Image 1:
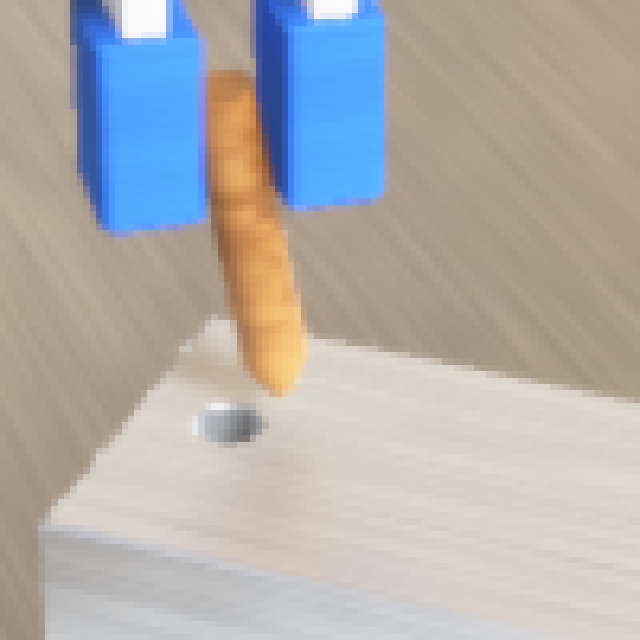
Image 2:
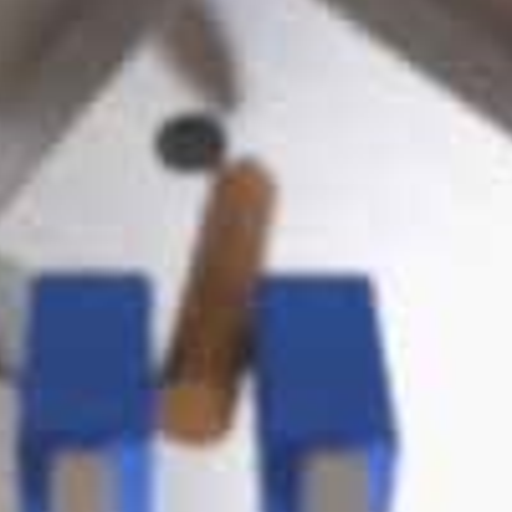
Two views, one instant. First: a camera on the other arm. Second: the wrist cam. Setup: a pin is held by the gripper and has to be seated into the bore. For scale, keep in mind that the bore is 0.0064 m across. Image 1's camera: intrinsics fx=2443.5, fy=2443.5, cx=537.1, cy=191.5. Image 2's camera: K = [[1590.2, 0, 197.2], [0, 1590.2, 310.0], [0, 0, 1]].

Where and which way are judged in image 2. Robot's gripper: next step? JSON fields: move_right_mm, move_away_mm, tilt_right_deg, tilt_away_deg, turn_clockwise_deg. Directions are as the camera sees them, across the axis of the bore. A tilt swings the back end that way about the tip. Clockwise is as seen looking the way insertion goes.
{"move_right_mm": -4.9, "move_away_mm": -0.4, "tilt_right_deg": 10, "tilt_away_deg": 2, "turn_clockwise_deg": 0}
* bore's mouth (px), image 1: (229, 423)
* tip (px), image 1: (281, 387)
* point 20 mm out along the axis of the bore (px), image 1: (226, 233)
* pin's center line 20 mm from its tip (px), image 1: (241, 202)
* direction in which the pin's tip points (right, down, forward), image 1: [0.12, 0.85, 0.51]
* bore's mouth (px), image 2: (190, 145)
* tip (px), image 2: (249, 165)
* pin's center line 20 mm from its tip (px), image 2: (216, 312)
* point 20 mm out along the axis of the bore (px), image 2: (194, 292)
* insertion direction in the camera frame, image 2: [-0.02, -0.63, 0.77]
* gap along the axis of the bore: 3.0 mm
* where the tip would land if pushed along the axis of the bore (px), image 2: (247, 145)
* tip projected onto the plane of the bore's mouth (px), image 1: (281, 414)
